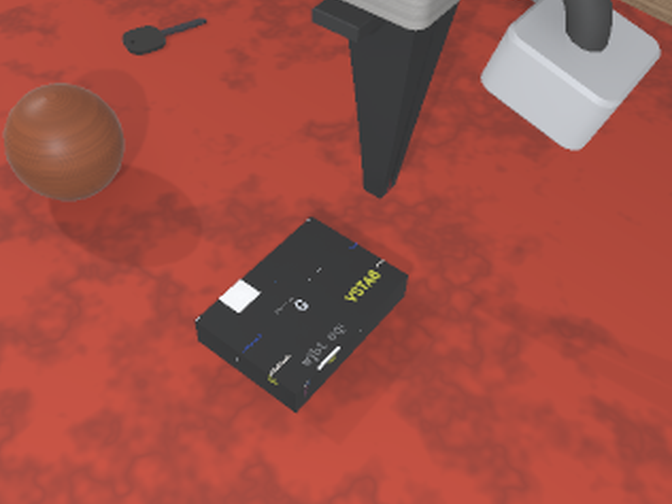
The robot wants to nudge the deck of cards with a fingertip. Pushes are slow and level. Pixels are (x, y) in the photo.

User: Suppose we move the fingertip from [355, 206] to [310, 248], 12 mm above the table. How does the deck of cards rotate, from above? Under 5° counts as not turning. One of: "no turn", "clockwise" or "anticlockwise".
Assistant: anticlockwise
